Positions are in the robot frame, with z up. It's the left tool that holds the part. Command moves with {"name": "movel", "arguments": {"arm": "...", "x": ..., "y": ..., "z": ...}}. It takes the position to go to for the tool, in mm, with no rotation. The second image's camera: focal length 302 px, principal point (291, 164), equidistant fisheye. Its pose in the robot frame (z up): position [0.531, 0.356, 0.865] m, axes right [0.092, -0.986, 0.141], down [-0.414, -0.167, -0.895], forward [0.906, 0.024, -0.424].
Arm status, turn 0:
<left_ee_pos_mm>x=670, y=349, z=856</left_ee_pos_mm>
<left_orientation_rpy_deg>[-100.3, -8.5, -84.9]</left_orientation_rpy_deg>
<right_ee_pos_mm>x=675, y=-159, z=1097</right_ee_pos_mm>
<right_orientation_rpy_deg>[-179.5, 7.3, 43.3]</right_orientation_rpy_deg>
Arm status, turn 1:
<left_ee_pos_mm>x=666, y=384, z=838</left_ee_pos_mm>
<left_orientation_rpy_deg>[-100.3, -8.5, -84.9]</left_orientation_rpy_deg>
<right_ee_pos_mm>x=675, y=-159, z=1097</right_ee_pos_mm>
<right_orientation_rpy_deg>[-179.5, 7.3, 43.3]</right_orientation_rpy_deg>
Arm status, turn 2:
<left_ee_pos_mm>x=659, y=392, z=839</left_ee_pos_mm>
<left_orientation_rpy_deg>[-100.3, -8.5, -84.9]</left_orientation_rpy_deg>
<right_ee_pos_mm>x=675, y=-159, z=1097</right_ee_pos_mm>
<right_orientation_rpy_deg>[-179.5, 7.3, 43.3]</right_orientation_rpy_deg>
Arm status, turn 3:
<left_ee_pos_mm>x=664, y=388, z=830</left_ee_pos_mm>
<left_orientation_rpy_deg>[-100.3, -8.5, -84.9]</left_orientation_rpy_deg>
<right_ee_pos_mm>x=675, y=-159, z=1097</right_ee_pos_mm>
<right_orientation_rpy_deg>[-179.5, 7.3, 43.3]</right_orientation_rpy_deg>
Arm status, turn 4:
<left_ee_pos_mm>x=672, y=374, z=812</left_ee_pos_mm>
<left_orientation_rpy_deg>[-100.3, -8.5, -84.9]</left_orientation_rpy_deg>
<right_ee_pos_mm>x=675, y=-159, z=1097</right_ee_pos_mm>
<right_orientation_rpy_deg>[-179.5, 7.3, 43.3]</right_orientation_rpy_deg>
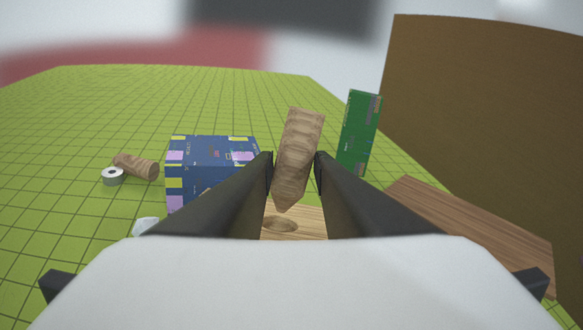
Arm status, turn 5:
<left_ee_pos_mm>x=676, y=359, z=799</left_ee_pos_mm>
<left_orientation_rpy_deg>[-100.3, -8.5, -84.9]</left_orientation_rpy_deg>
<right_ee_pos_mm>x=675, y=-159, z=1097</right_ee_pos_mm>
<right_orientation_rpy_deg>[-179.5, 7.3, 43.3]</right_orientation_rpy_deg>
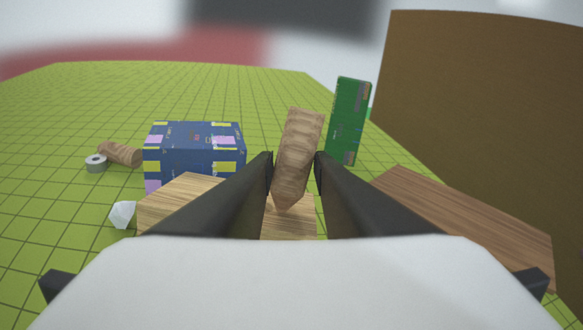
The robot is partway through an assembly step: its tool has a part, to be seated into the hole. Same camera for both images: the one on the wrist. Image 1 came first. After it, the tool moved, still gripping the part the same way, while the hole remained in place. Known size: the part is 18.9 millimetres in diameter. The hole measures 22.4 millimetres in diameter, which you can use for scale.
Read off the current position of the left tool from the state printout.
x=676, y=359, z=799

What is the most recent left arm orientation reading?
[-100.3, -8.5, -84.9]
